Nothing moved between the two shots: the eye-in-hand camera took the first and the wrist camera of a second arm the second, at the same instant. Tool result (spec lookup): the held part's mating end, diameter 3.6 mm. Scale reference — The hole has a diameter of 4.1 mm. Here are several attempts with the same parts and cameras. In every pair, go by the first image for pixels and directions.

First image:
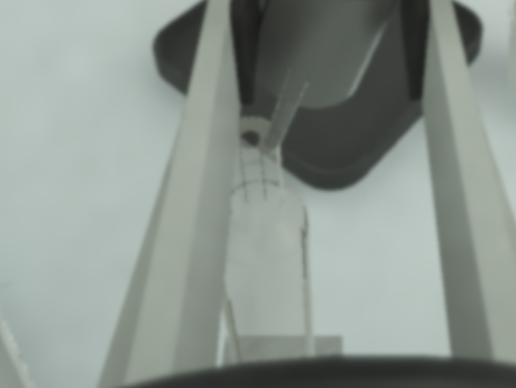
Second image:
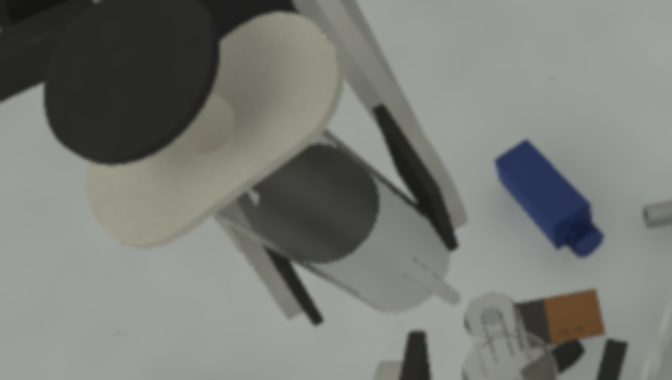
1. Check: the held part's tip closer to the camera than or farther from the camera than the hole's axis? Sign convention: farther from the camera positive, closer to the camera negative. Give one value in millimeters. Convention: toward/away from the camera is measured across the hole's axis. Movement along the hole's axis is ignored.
-5.3

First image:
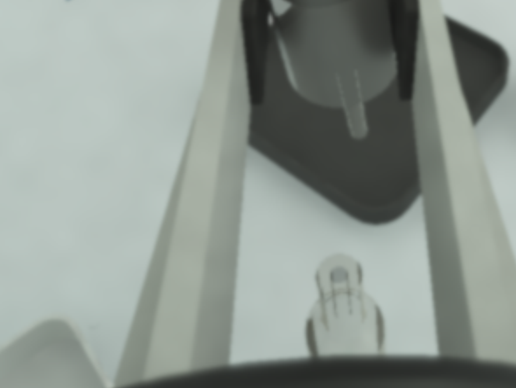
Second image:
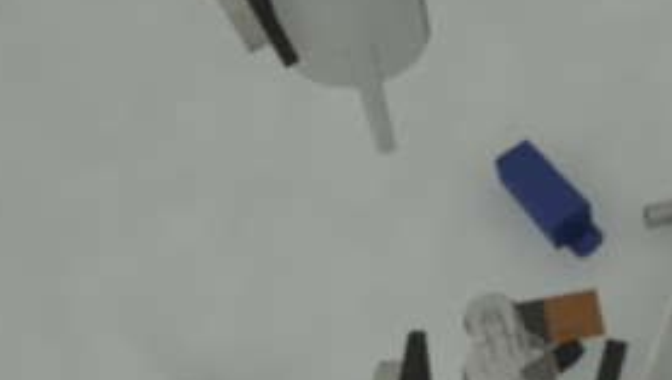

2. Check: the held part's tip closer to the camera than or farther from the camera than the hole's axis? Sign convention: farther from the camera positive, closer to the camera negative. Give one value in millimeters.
-2.9

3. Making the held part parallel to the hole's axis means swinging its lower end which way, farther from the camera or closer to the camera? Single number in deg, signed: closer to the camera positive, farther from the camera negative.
3
